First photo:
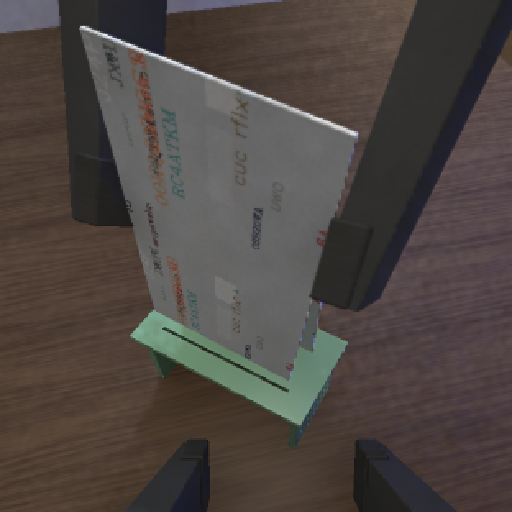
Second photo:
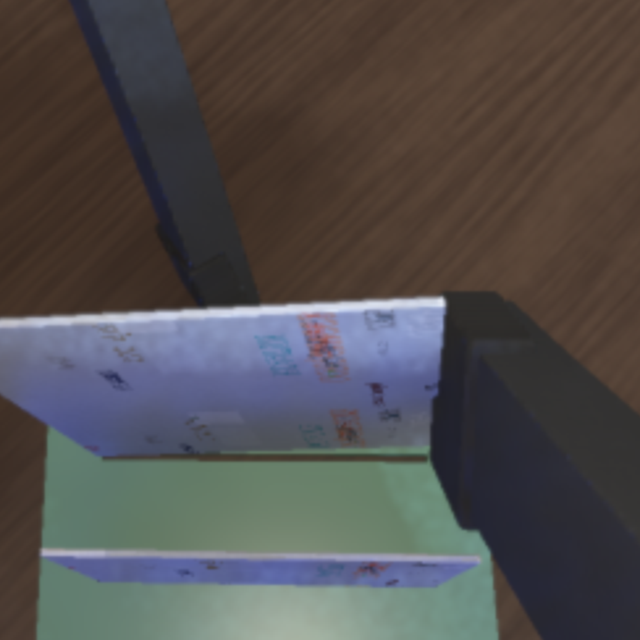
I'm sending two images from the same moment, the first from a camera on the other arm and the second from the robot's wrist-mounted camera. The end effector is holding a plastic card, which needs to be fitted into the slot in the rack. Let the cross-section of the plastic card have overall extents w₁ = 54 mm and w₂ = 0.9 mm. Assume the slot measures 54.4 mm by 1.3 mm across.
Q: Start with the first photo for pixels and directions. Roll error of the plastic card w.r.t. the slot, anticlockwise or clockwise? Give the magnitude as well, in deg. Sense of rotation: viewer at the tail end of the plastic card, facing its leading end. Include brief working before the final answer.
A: Across its leading end, its midline runs from (158, 311) to (285, 378)
Matched to the slot, that would run from (159, 310) to (284, 379)
So it's rolled about 1° anticlockwise
Final answer: 1° anticlockwise
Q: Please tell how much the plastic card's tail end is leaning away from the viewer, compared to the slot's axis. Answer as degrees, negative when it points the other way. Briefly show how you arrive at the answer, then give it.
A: If it were straight, the plastic card would be seen about 34° from end-on
It's seen about 31° from end-on
Its tail end leans 34 - 31 = 3° toward the viewer, so its leading end points away from the viewer
Final answer: -3
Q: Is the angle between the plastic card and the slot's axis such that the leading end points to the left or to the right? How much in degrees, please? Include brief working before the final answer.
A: Leading end at (220, 344)
50 mm back along its center line: (216, 236)
If it were straight, that would be at (200, 229)
The difference has a component of 14.3 px to the right
At about 4.14 px/mm, that's 14.3 / 4.14 = 3.5 mm
Its tail end leans asin(3.5 / 50) = 4° that way, so its leading end points to the left
Final answer: 4° left
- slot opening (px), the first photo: (222, 358)
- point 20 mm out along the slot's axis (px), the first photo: (217, 325)
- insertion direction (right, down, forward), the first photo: [0.01, 0.52, 0.86]
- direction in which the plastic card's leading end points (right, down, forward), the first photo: [-0.07, 0.48, 0.88]
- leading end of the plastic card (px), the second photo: (261, 448)
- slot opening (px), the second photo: (262, 457)
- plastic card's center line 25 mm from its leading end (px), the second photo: (241, 421)
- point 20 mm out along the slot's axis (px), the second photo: (259, 437)
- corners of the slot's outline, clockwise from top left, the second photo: (107, 452), (421, 454), (421, 462), (106, 460)
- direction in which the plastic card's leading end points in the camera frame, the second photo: [0.19, 0.43, 0.88]
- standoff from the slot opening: 9.2 mm
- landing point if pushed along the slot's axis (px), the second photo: (262, 457)
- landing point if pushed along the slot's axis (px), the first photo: (222, 358)
